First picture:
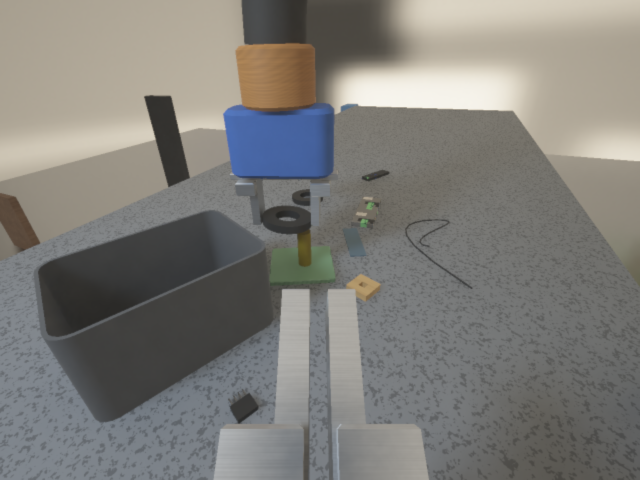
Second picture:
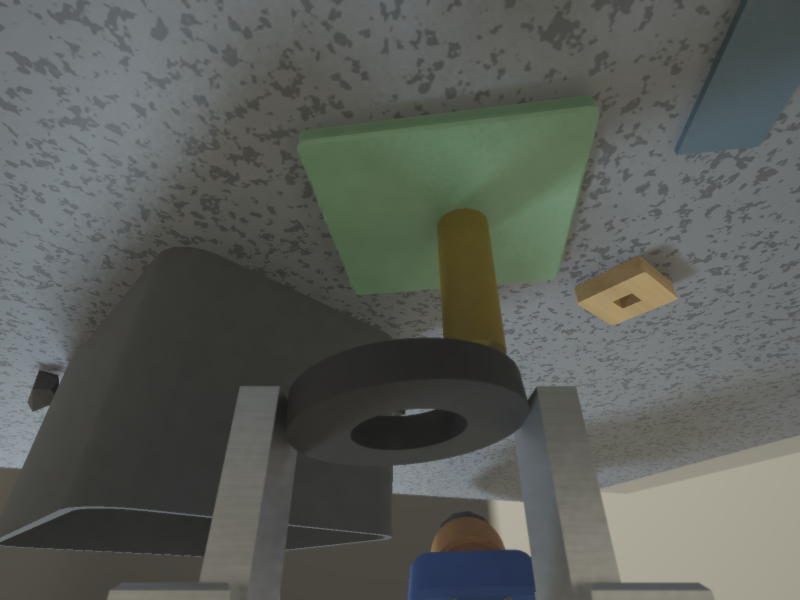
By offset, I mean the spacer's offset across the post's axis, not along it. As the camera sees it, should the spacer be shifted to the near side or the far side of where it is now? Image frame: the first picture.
the near side
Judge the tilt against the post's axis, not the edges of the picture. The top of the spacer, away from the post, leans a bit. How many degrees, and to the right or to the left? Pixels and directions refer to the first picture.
6° to the right
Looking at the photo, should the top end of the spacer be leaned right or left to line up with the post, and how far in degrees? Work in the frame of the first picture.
Left, 6°
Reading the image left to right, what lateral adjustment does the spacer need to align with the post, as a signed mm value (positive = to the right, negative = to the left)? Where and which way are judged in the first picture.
+17 mm
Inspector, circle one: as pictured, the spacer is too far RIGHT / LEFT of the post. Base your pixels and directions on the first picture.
Left
